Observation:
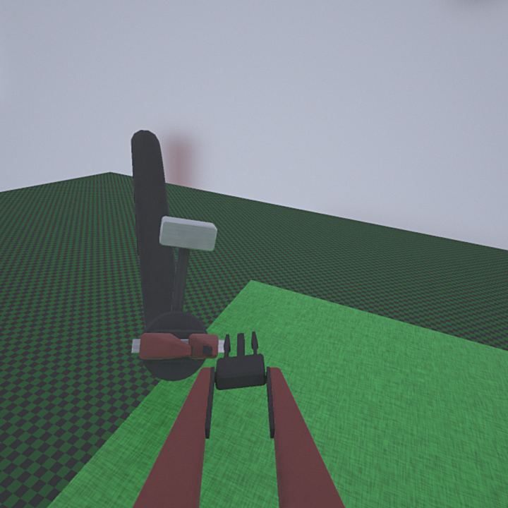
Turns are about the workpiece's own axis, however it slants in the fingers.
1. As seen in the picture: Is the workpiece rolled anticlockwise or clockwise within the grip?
Anticlockwise
